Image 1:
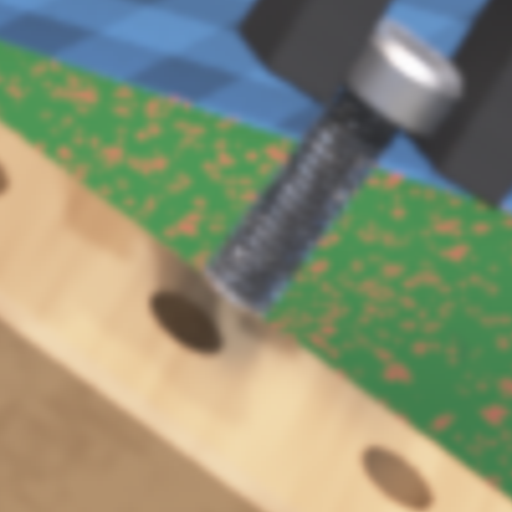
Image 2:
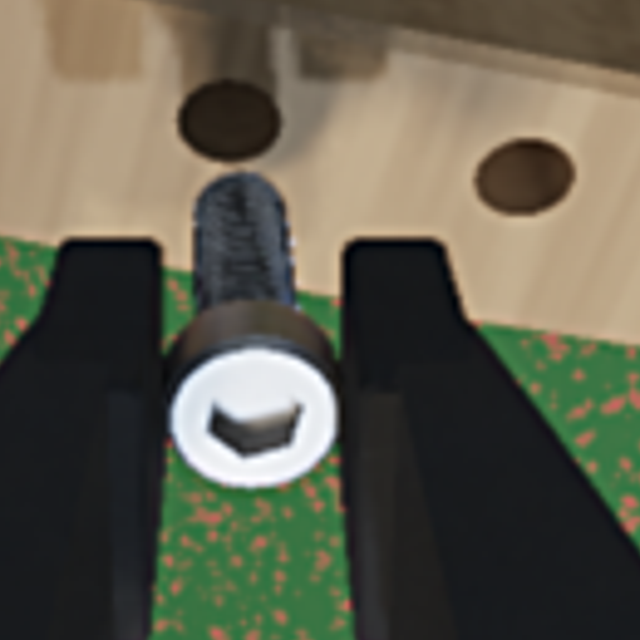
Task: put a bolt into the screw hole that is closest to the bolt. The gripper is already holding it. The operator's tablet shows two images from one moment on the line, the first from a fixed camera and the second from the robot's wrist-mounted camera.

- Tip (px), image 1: (234, 292)
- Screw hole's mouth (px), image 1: (186, 322)
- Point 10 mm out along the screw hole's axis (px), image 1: (241, 252)
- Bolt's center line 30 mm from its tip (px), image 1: (414, 50)
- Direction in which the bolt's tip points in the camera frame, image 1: [-0.60, 0.74, 0.31]
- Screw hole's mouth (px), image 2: (229, 122)
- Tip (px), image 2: (239, 211)
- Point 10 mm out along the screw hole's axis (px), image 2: (227, 198)
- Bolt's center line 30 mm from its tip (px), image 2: (254, 417)
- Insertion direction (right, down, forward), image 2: [-0.02, -0.55, 0.83]
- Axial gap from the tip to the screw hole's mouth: 7.6 mm
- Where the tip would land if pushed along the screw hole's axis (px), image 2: (240, 153)
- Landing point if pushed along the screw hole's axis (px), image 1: (192, 345)
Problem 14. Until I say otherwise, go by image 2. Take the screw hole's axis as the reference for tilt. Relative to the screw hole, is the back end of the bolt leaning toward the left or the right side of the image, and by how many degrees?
Toward the right side, 2 degrees
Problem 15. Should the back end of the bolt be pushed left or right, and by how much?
Left, 2°
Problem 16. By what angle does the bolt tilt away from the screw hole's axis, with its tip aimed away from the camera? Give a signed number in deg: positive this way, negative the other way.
+13
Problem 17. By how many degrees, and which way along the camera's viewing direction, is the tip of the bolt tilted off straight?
13° away from the camera
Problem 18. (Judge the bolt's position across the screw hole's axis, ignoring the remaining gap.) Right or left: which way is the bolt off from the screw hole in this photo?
It's off to the right.
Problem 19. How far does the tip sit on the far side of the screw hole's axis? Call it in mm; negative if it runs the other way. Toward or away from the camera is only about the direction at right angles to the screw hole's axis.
+3.3
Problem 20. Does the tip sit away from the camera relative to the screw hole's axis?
Yes
